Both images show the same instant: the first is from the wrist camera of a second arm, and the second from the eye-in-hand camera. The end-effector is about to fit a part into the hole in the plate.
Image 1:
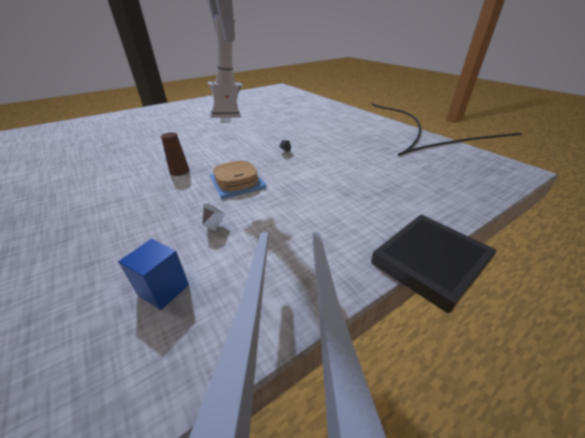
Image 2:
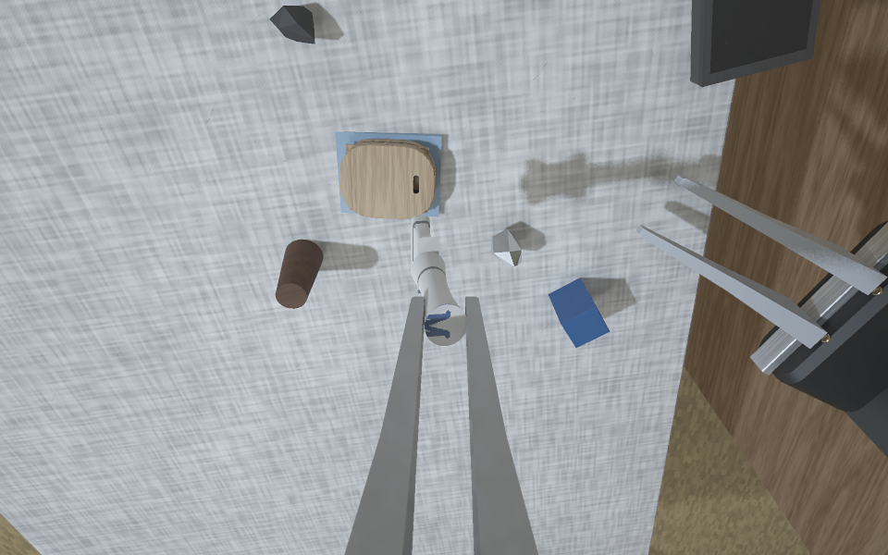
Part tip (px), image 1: (225, 122)
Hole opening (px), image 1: (238, 175)
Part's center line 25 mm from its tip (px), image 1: (225, 91)
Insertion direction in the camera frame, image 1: [0.05, 0.83, 0.56]
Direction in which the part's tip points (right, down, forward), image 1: [-0.14, 0.77, 0.62]
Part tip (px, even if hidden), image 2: (418, 240)
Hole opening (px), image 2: (416, 184)
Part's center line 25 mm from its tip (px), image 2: (426, 263)
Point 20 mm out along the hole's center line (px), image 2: (413, 200)
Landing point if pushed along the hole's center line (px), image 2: (423, 193)
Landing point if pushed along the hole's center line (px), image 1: (235, 177)

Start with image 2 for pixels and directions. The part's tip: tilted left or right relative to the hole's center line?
Left

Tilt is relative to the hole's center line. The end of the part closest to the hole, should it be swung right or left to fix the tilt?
It should be swung right.

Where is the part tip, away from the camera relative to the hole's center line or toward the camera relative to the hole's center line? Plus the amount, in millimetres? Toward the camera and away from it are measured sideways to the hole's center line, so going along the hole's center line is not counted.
4 mm away

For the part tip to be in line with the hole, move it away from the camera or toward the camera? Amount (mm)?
4 mm toward

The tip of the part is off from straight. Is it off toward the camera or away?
away

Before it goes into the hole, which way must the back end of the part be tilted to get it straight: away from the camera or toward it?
The back end must be tilted 9° away from the camera.

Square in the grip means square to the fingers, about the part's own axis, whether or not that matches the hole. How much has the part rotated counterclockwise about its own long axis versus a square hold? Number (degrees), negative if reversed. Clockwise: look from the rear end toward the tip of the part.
-1

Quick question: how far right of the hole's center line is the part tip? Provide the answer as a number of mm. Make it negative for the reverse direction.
4

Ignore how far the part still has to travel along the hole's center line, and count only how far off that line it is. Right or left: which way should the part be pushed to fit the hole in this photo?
It should be pushed to the left.
